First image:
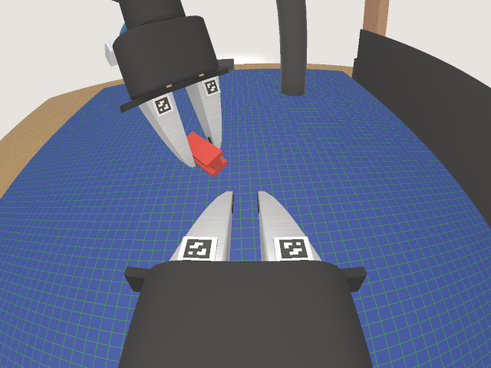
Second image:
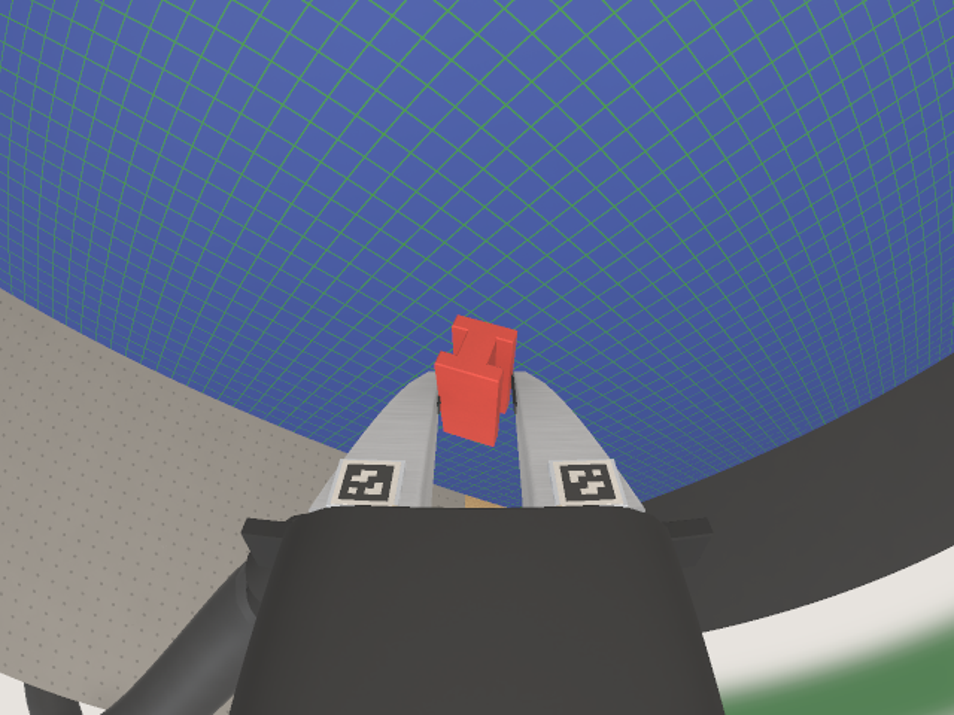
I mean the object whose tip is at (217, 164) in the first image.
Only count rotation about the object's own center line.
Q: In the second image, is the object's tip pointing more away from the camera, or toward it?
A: away
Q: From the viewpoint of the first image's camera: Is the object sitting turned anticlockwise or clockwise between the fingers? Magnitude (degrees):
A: 19° anticlockwise
